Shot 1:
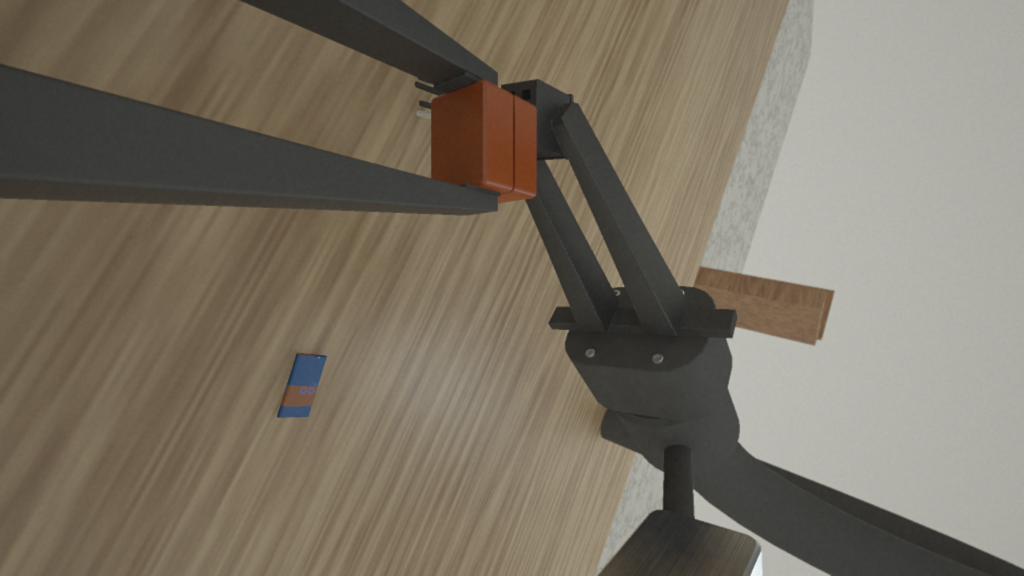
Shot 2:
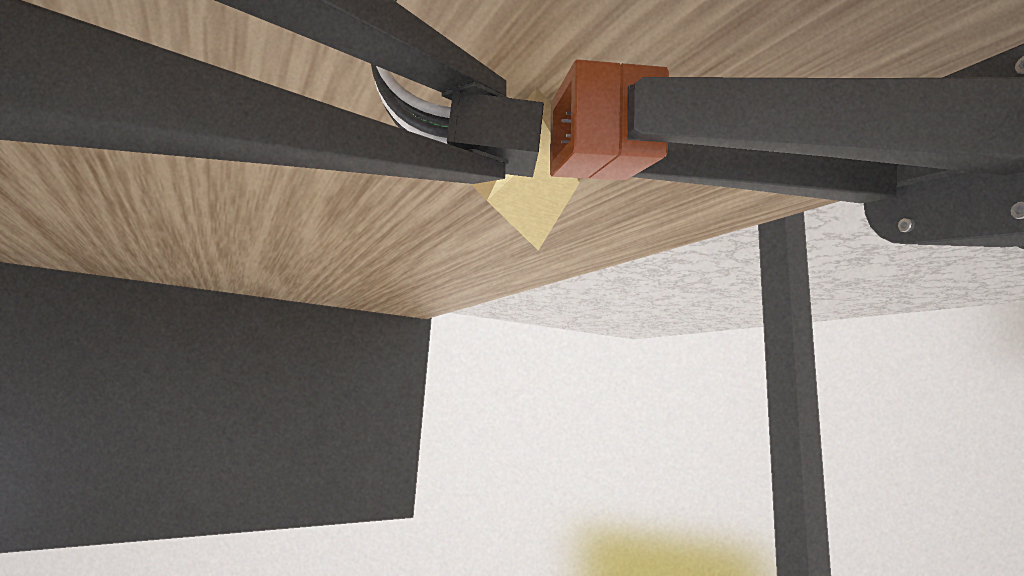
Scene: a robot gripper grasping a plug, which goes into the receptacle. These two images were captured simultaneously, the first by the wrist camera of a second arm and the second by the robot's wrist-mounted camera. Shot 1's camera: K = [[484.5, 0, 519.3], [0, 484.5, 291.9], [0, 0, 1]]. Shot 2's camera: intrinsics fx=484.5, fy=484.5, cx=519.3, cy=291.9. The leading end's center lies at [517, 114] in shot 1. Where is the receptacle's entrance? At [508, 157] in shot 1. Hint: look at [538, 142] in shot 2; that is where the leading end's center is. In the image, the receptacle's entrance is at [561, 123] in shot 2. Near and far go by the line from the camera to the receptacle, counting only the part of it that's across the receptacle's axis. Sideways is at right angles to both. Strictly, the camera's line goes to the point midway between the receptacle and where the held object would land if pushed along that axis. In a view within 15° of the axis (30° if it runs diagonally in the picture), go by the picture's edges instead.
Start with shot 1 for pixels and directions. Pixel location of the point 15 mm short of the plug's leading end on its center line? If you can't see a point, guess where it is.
[540, 123]
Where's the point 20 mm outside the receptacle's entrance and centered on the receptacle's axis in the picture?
[544, 170]
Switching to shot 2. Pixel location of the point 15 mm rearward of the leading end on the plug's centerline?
[488, 136]
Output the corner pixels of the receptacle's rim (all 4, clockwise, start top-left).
[571, 79], [570, 139], [552, 161], [553, 110]
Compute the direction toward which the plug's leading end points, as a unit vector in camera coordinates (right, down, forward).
[0.99, 0.11, 0.04]
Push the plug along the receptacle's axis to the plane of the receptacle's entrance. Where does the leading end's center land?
[549, 143]
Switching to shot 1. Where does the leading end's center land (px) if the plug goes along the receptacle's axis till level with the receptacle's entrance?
[511, 111]
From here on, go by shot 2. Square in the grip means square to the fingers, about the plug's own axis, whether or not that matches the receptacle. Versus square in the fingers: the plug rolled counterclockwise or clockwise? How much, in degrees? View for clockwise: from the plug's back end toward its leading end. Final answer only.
counterclockwise, 6°
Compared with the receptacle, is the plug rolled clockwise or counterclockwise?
counterclockwise
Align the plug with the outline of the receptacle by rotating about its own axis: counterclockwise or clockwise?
clockwise
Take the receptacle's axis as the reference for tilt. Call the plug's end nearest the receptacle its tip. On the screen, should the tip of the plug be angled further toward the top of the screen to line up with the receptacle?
Yes
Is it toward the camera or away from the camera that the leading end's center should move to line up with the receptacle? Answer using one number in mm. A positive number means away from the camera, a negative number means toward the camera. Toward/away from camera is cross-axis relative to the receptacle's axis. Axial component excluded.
-14
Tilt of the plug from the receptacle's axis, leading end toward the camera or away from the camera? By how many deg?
toward, 8°
